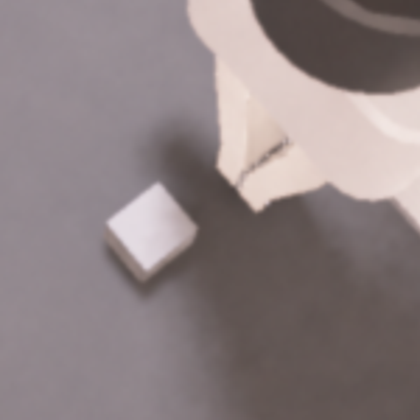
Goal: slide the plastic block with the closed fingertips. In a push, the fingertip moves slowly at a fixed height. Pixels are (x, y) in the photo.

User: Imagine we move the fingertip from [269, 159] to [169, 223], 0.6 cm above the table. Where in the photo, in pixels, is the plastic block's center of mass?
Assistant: [149, 233]

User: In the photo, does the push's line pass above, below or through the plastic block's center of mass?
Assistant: Through it

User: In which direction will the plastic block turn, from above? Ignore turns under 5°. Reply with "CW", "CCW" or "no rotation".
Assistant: no rotation
